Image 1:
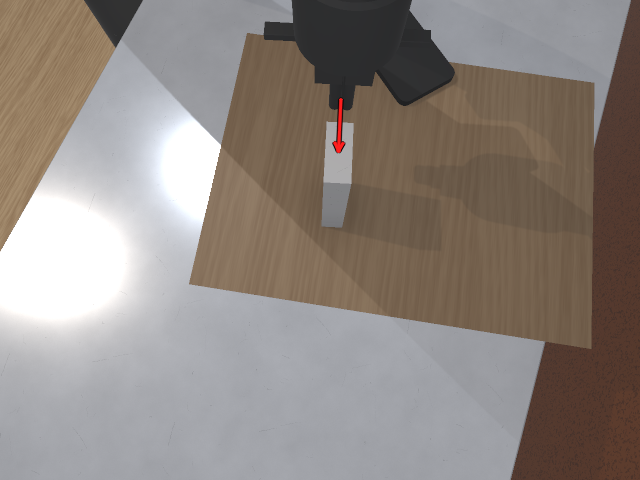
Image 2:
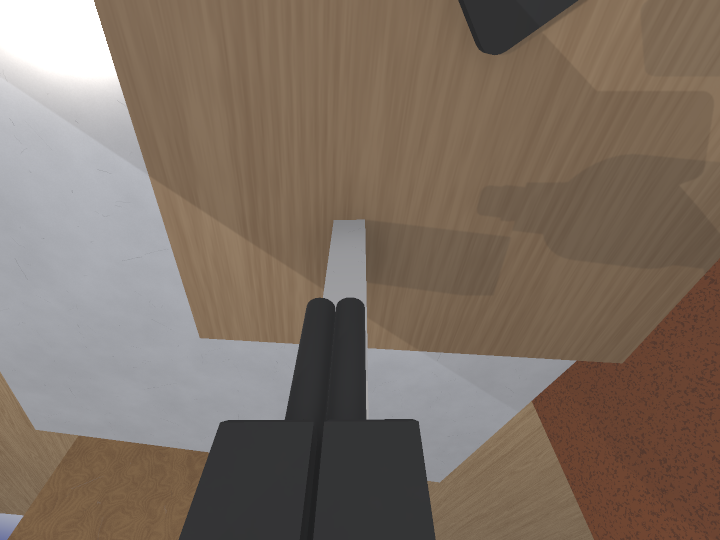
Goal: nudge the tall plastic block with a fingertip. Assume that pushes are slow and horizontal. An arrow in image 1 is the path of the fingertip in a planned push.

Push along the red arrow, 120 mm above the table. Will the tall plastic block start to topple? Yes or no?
Yes
